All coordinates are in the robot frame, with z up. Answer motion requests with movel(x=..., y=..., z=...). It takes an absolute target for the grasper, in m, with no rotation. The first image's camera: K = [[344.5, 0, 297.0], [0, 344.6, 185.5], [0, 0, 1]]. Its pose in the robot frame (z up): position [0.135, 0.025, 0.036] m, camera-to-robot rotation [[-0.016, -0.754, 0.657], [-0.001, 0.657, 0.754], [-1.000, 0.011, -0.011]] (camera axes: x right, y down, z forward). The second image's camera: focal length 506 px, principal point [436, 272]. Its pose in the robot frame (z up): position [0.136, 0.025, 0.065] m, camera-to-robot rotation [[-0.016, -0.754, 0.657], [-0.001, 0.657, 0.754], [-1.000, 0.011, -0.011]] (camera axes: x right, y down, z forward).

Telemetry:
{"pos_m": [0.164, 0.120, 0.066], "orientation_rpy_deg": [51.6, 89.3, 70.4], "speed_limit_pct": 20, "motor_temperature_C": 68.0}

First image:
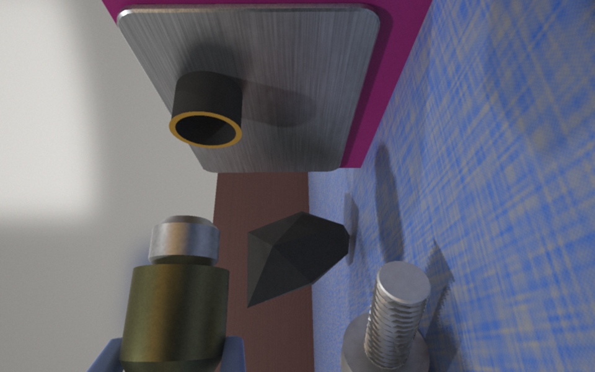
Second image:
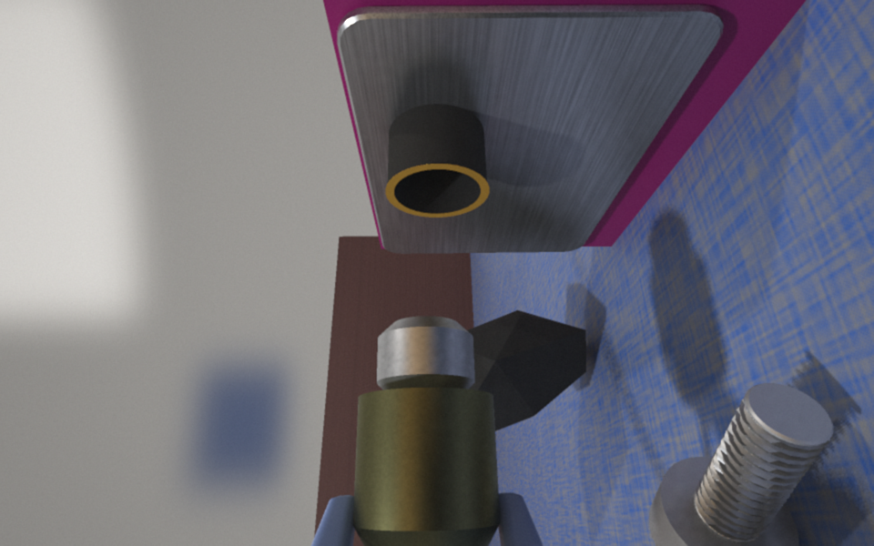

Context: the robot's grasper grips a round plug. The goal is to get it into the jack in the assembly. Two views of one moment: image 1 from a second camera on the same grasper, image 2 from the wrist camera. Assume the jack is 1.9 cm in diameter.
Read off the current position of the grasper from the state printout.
[0.164, 0.120, 0.066]
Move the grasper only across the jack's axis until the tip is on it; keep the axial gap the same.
movel(x=0.164, y=0.120, z=0.063)
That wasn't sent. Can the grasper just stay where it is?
movel(x=0.164, y=0.120, z=0.066)
